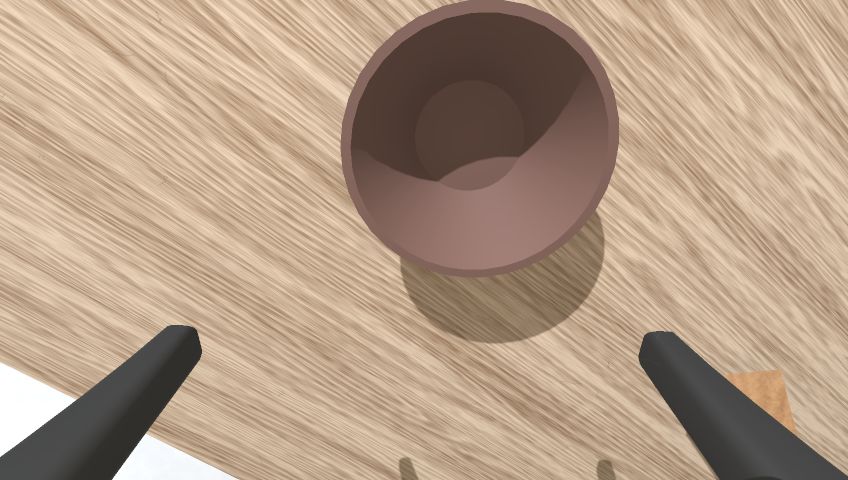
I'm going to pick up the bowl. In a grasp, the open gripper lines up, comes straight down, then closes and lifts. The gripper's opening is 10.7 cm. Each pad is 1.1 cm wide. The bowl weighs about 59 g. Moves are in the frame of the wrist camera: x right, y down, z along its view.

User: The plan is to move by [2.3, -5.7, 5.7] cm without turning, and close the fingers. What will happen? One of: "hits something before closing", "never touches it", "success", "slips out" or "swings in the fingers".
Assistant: success
